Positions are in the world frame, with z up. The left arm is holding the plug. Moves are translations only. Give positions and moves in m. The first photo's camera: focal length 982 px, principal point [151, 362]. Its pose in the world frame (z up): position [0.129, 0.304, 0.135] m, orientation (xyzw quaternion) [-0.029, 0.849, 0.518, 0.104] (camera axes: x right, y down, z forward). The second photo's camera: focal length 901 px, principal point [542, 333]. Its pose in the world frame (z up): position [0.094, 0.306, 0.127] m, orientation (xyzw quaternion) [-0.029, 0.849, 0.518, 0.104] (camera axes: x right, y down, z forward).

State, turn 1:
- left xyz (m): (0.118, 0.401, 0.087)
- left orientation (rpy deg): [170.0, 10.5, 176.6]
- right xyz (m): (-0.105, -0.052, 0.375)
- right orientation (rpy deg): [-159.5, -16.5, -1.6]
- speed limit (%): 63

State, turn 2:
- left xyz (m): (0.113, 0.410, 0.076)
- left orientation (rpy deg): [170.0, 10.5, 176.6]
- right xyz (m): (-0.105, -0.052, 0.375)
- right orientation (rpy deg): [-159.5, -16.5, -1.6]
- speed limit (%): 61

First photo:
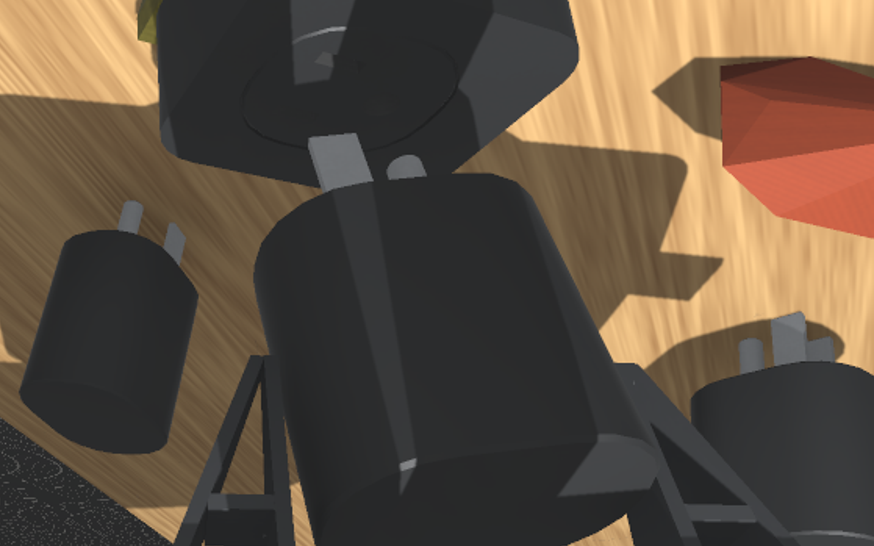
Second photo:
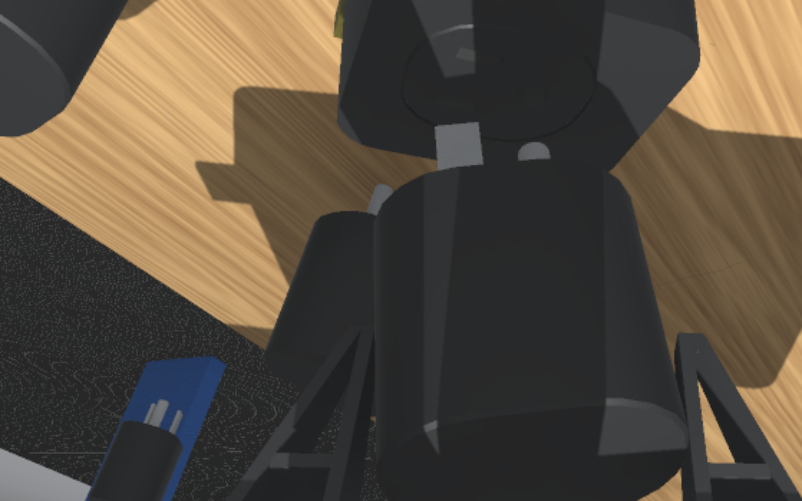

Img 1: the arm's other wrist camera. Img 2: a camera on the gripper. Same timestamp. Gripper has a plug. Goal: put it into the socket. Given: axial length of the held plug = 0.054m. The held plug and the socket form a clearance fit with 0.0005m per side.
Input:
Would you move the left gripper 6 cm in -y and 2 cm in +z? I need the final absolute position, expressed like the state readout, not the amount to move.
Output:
(0.113, 0.350, 0.096)

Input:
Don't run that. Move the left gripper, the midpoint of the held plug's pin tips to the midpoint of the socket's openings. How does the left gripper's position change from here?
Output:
(0.003, 0.003, -0.016)

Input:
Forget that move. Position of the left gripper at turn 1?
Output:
(0.118, 0.401, 0.087)
